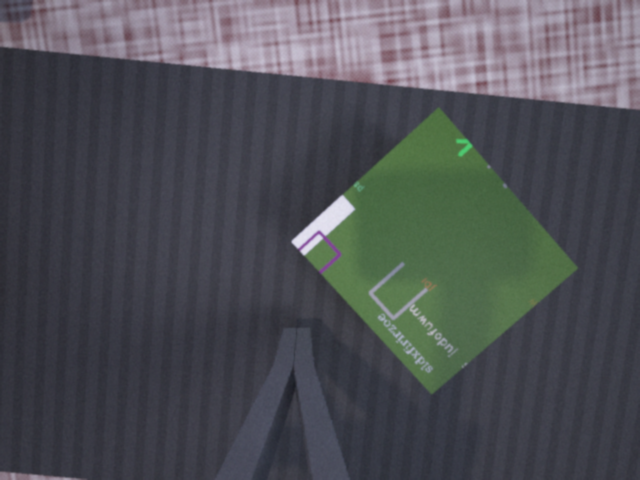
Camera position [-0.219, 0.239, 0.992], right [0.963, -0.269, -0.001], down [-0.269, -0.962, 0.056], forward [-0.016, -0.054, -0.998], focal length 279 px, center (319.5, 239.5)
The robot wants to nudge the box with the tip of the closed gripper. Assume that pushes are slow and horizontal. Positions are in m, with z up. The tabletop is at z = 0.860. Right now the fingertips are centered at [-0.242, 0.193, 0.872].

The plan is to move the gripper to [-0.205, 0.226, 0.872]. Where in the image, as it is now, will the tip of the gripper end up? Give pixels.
[360, 245]

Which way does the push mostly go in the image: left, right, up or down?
up

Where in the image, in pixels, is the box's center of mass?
[414, 249]

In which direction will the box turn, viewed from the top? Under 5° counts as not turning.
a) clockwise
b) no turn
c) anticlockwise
a
